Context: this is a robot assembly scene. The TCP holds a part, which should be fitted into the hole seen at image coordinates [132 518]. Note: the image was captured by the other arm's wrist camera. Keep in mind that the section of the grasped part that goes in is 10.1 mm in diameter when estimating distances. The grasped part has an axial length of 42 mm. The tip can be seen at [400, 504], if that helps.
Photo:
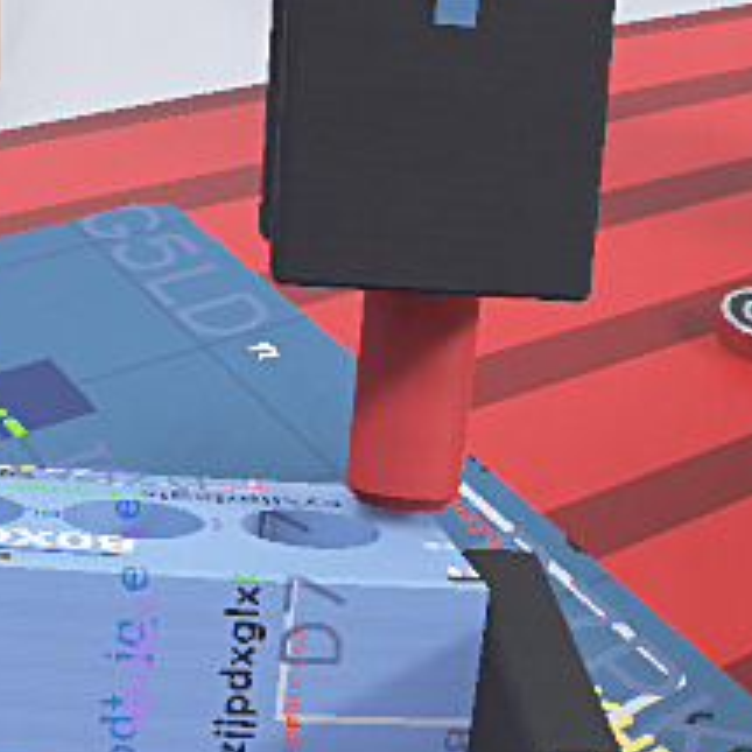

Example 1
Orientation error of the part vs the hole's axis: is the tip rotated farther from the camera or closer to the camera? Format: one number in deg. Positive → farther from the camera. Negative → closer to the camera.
-6

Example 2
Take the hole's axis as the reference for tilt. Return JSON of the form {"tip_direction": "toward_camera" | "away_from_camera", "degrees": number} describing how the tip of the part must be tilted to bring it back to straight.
{"tip_direction": "away_from_camera", "degrees": 6}

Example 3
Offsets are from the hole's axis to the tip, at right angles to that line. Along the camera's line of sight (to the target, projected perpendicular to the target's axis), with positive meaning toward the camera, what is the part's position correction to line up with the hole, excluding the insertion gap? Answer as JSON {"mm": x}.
{"mm": 7}

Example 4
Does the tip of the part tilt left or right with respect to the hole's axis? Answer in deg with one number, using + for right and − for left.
-1

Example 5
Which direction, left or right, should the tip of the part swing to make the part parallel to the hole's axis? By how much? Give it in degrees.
right, 1 degree
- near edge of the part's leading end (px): [403, 511]
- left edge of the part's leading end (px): [358, 500]
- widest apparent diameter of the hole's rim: 143 px
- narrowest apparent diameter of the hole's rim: 38 px
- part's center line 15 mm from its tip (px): [418, 331]
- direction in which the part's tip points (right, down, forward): [-0.09, 1.00, 0.03]
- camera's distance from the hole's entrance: 13.1 cm
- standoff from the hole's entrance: 1 mm
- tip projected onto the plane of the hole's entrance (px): [398, 519]
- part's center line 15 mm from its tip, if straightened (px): [417, 332]
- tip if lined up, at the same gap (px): [133, 503]
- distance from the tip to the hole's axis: 24 mm
